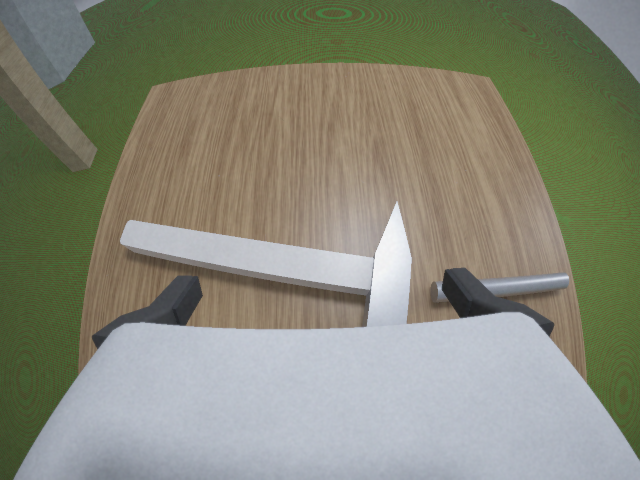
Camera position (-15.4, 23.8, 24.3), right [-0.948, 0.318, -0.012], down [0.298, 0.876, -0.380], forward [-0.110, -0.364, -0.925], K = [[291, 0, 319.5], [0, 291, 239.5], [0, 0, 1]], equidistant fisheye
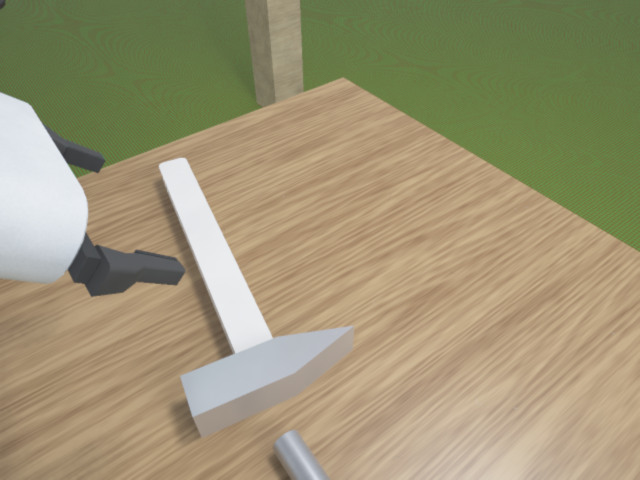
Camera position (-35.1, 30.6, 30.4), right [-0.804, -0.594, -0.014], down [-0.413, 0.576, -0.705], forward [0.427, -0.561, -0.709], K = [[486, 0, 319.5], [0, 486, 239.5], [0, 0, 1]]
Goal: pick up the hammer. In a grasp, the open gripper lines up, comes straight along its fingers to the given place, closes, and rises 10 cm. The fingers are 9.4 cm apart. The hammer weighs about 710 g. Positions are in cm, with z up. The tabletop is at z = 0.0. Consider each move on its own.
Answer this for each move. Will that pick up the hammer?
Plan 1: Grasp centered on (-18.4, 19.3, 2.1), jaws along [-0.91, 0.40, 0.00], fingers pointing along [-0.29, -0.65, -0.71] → No.
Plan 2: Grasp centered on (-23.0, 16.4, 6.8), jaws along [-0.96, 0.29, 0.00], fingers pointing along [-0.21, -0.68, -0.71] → No.
